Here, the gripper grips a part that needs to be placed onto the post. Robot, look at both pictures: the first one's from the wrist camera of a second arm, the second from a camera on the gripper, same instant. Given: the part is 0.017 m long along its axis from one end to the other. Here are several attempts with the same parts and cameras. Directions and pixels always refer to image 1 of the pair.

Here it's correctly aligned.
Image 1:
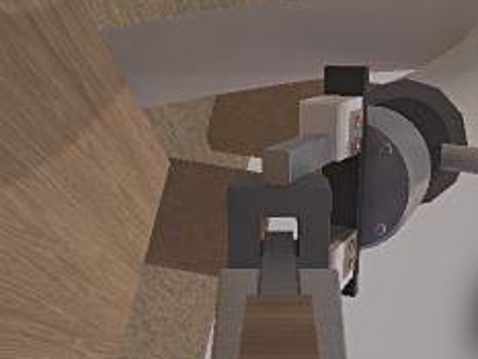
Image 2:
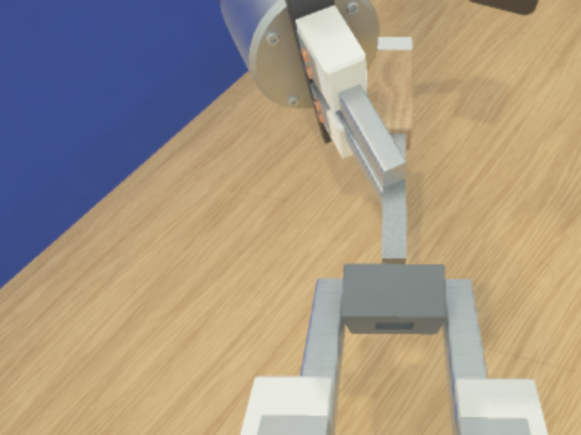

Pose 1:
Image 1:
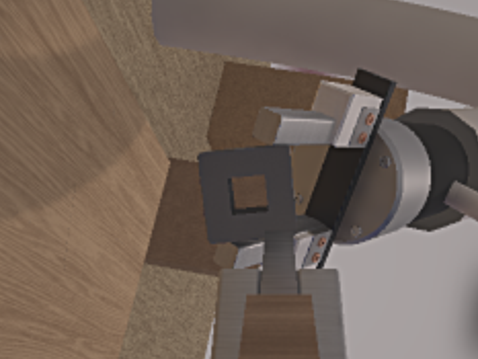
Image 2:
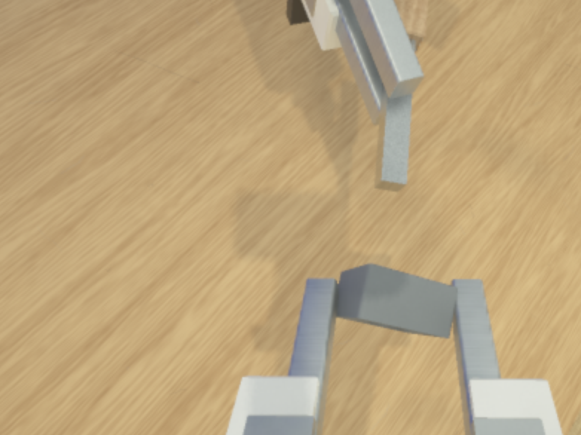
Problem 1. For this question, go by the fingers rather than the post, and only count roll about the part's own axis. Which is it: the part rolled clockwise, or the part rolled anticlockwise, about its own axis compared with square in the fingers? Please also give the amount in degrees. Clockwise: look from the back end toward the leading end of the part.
clockwise, 24 degrees
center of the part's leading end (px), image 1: (248, 195)
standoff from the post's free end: 29.0 mm

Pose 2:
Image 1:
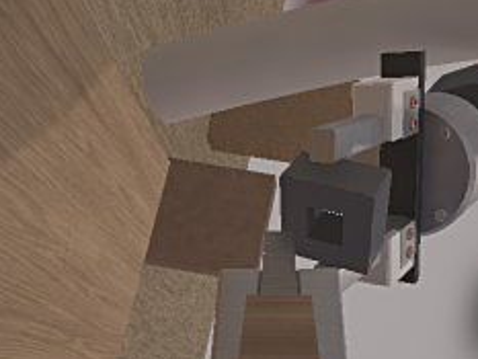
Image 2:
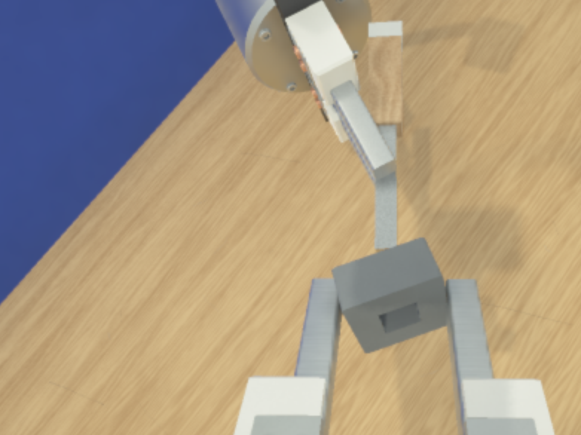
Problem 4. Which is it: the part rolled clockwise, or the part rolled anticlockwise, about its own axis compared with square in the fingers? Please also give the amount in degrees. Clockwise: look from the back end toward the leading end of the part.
anticlockwise, 10 degrees
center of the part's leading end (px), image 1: (324, 226)
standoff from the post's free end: 13.6 mm
